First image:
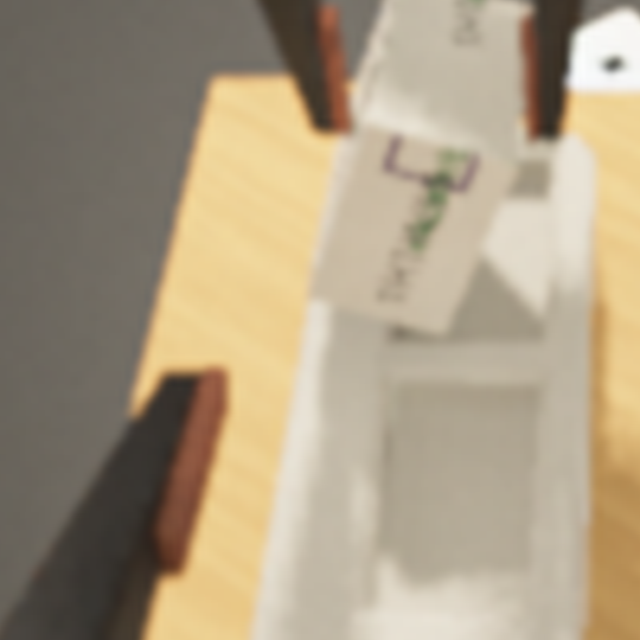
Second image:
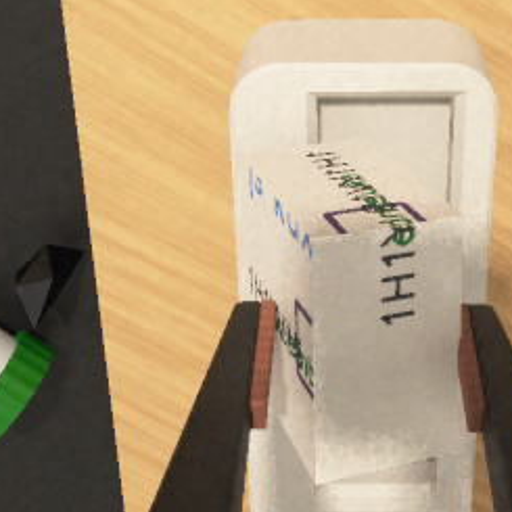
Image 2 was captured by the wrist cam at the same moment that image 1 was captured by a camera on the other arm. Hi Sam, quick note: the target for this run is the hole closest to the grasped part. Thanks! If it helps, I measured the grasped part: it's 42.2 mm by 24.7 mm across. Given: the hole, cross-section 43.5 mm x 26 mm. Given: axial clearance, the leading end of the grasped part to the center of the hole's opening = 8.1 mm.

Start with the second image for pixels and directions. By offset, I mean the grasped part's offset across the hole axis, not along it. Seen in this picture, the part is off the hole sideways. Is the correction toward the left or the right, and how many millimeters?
Toward the right, 15.4 mm

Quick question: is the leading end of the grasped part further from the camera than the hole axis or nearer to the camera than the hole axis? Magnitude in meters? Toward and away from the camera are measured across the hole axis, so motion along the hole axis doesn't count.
Further, 0.0056 m

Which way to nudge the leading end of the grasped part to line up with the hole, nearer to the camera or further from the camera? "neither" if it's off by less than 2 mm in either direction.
Nearer

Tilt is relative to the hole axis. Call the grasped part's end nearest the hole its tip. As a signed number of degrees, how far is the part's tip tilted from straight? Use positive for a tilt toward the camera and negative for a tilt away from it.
-7°

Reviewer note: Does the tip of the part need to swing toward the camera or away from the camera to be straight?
The tip needs to swing 7° toward the camera.
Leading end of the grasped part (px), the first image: (388, 233)
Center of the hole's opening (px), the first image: (478, 238)
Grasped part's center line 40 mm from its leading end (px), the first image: (453, 68)
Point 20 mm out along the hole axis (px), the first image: (471, 166)
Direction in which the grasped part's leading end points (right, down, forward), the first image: [-0.32, 0.72, 0.61]
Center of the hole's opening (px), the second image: (384, 203)
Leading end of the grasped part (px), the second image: (305, 250)
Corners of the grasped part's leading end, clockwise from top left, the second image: (237, 153), (365, 137), (365, 337), (246, 359)
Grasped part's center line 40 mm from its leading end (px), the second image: (385, 348)
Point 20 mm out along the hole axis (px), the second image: (388, 258)
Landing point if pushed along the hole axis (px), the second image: (306, 228)
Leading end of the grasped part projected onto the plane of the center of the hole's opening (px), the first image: (392, 260)

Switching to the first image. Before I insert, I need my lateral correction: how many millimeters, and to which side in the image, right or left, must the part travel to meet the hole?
16.2 mm, right
